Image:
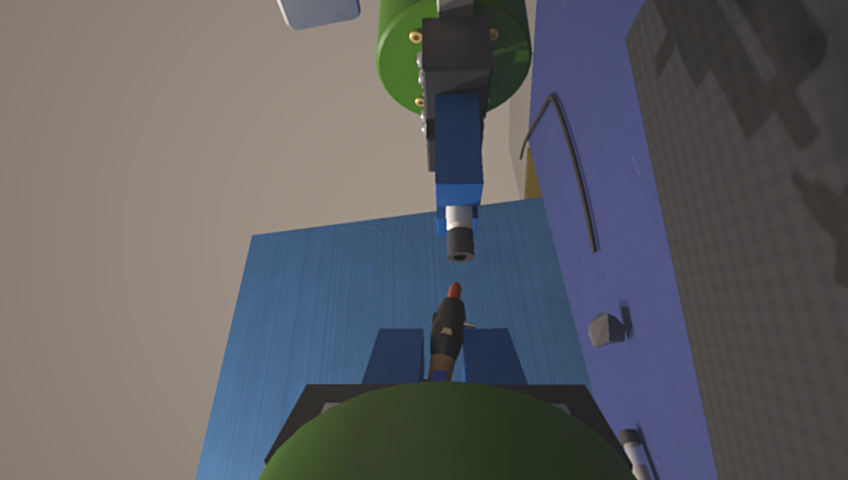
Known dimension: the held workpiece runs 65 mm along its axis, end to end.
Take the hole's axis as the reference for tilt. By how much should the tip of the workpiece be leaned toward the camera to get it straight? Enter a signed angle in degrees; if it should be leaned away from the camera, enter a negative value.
17°
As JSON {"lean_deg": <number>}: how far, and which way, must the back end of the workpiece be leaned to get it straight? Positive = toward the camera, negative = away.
{"lean_deg": -17}
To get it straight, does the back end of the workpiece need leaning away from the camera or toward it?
Away from the camera
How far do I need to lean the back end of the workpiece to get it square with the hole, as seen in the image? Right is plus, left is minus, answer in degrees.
10°
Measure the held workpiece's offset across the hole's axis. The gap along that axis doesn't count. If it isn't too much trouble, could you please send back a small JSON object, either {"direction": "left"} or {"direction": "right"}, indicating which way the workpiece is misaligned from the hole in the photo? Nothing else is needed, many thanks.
{"direction": "left"}
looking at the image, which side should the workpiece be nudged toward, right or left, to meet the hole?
right
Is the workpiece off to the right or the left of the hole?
It's off to the left.
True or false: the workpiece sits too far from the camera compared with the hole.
True
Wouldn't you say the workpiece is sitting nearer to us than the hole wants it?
No
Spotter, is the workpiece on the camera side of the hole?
No
